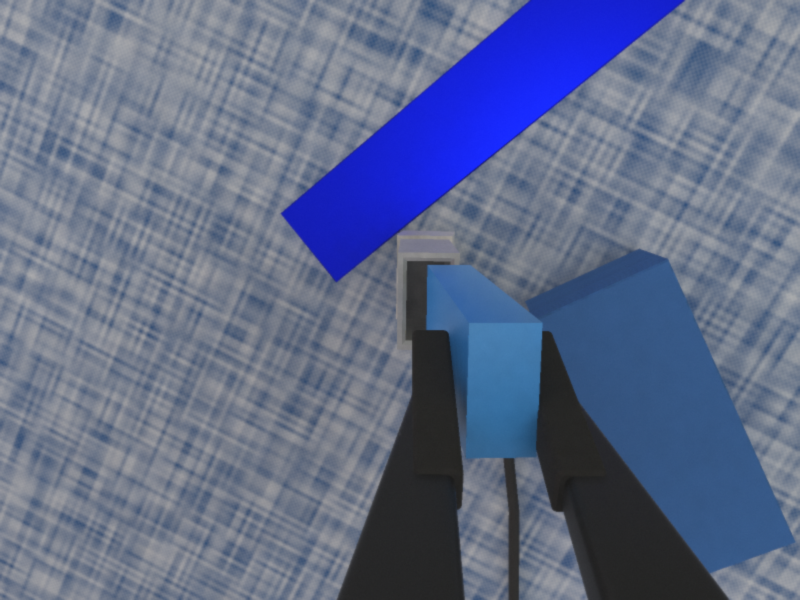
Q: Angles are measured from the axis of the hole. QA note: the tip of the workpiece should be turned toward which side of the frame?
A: Right

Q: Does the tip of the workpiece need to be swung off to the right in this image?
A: Yes.

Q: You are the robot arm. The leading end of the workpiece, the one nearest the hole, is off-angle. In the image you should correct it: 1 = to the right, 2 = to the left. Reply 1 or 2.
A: 1

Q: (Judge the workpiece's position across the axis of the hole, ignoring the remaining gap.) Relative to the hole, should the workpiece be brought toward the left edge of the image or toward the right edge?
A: It should be brought toward the left edge.
